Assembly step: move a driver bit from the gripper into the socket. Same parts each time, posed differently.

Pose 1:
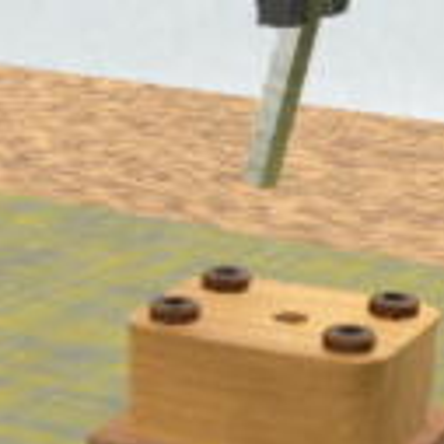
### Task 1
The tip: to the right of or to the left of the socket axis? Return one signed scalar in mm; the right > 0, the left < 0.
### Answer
-5

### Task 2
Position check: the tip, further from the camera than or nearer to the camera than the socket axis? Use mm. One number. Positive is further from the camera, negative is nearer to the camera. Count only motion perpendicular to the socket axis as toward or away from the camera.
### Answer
-1

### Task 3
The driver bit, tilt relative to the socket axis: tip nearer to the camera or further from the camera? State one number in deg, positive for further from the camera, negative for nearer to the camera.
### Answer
6

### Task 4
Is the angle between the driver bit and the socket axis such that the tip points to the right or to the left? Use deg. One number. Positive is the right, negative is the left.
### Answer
-13

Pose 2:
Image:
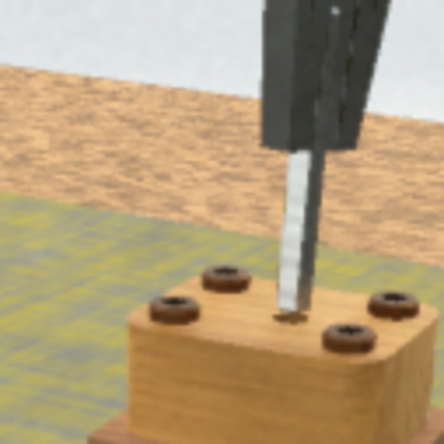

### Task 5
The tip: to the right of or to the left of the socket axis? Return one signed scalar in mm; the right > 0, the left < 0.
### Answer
0

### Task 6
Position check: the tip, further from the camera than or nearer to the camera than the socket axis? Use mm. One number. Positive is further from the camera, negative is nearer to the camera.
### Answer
0

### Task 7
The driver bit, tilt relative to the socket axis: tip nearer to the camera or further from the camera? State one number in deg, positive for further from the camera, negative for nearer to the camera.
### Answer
-5

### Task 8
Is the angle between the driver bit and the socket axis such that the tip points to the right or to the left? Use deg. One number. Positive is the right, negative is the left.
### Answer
-2

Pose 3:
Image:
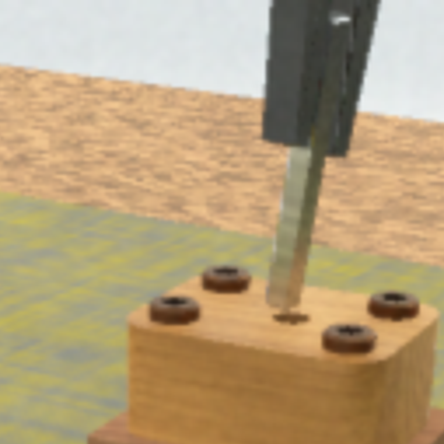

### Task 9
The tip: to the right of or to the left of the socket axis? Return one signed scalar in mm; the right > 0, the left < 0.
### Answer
-1

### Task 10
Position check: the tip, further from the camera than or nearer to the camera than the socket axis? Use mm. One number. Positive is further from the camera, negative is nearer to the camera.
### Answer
3

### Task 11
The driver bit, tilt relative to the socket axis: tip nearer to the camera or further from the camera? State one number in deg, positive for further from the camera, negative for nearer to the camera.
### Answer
4

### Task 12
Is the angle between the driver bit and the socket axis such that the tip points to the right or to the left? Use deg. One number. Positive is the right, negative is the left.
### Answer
-7

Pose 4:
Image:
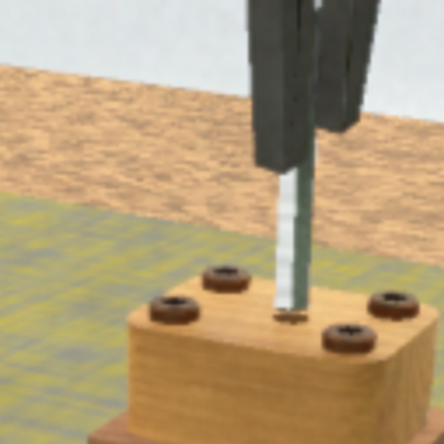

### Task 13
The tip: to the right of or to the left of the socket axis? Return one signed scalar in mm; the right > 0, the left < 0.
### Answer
0

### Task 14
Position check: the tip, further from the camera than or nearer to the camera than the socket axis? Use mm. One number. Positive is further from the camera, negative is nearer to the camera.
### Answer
0

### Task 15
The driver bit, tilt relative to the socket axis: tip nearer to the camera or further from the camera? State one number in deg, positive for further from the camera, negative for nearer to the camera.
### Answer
-14

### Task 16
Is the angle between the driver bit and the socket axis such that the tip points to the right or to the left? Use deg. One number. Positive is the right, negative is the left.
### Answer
1

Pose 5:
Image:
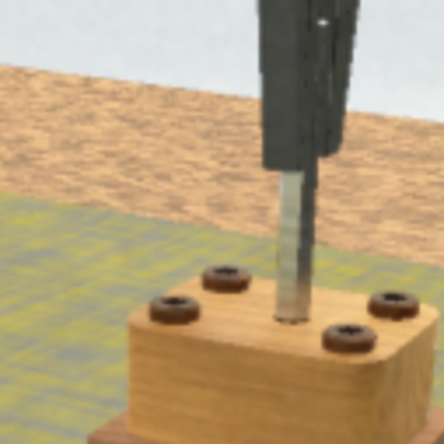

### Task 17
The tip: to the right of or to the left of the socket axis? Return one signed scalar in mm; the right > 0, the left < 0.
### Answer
0

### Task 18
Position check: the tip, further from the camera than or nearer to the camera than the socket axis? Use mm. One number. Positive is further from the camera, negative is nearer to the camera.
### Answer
0

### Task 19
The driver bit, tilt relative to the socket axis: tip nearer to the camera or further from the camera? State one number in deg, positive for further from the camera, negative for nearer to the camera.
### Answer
0

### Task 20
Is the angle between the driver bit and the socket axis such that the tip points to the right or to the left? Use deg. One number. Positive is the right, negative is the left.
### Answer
0
